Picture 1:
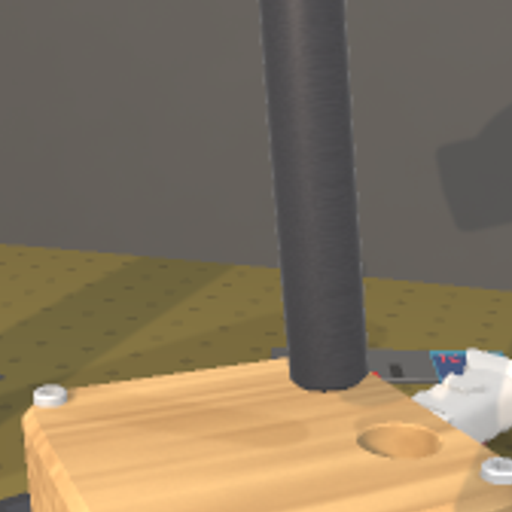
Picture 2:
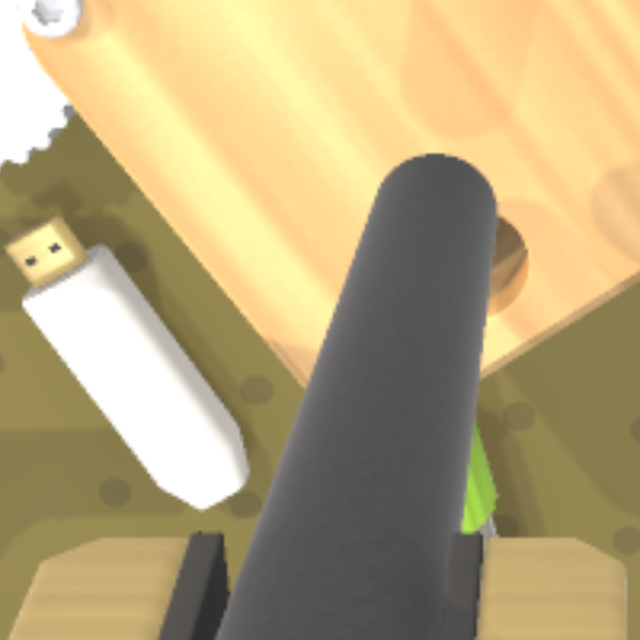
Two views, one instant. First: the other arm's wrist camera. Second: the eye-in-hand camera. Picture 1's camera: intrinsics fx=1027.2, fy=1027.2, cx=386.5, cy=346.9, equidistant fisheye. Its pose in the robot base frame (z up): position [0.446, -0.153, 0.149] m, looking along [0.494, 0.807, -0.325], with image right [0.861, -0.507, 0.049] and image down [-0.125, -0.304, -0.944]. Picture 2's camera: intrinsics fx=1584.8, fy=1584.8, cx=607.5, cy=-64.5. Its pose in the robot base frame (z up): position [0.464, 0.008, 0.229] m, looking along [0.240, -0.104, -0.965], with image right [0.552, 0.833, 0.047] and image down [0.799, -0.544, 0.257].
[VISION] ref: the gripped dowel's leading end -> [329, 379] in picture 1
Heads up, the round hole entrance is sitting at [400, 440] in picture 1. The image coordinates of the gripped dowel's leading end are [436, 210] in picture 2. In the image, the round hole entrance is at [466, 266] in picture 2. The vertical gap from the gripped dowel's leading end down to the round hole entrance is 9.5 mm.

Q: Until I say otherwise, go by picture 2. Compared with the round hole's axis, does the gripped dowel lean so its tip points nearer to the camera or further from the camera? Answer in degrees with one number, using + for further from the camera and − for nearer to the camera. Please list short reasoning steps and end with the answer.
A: If it were straight, the gripped dowel would be seen about 25° from end-on
It's seen about 19° from end-on
Its back end leans 25 - 19 = 6° nearer to the camera, so its tip points further from the camera
Answer: 6
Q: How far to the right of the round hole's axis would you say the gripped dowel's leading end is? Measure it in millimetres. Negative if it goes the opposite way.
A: -3.4
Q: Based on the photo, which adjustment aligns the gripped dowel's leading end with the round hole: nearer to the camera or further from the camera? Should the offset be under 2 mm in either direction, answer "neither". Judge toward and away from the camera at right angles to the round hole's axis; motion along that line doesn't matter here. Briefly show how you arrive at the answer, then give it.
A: Picture 2: tip at [436, 210], round hole at [466, 266]
Picture 1: tip at [329, 379], round hole at [400, 440]
Let g be the gap along the axis, d the offset away from picture 2's camera, and s the offset to the right in picture 2
s ≈ -3.4 mm
In picture 2 it looks -4.7 mm out along the axis: 0.45 g + 0.89 d + 0.02 s = -4.7
In picture 1 it looks 7.9 mm out along the axis: 0.91 g - 0.06 d + 0.4 s = 7.9
Solving: g = 9.5 mm, d = -10.0 mm
Answer: further
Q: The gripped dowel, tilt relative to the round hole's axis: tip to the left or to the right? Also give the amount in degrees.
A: right, 2°
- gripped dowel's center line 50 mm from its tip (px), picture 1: [302, 18]
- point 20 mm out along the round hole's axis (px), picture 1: [407, 308]
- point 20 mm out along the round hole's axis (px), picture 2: [457, 373]
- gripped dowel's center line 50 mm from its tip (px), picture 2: [371, 486]
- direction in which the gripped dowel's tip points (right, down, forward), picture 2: [-0.03, -0.16, 0.99]
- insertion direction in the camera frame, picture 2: [-0.05, -0.26, 0.97]
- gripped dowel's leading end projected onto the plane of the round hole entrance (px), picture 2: [442, 168]
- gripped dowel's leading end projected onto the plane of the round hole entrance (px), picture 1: [327, 441]
